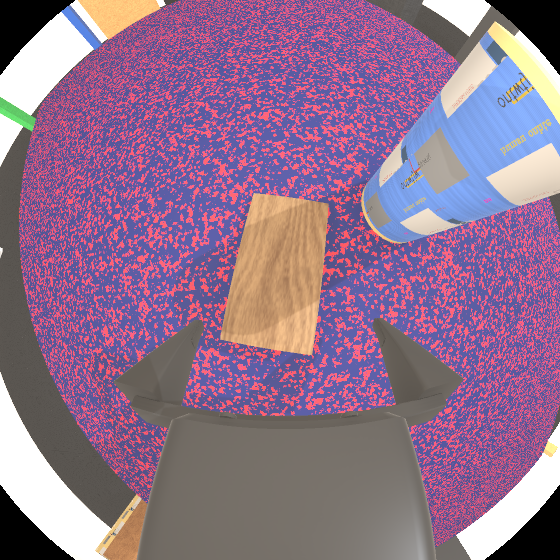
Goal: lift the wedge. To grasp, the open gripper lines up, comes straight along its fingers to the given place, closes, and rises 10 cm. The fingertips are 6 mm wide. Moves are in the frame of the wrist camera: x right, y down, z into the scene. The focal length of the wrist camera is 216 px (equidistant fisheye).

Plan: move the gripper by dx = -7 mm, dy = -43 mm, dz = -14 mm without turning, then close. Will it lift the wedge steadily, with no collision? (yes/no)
no
